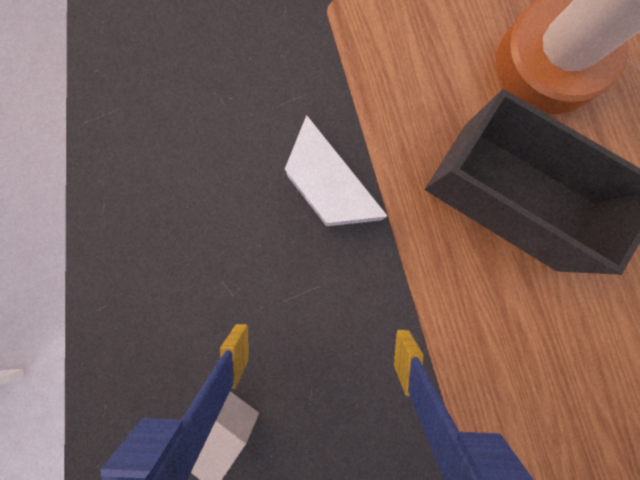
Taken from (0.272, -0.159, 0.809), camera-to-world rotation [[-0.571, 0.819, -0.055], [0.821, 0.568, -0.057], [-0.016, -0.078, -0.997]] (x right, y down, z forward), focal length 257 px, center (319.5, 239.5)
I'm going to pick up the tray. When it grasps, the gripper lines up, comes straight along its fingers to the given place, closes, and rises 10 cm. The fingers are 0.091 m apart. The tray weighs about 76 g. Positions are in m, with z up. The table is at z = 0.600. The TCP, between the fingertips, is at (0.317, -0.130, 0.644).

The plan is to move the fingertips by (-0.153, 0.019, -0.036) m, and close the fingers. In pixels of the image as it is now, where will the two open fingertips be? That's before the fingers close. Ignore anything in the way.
(394, 179) and (510, 182)

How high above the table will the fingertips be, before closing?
0.008 m

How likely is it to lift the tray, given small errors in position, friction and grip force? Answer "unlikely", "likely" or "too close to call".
likely

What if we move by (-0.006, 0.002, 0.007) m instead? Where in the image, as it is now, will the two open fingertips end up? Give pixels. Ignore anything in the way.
(254, 340) and (407, 346)
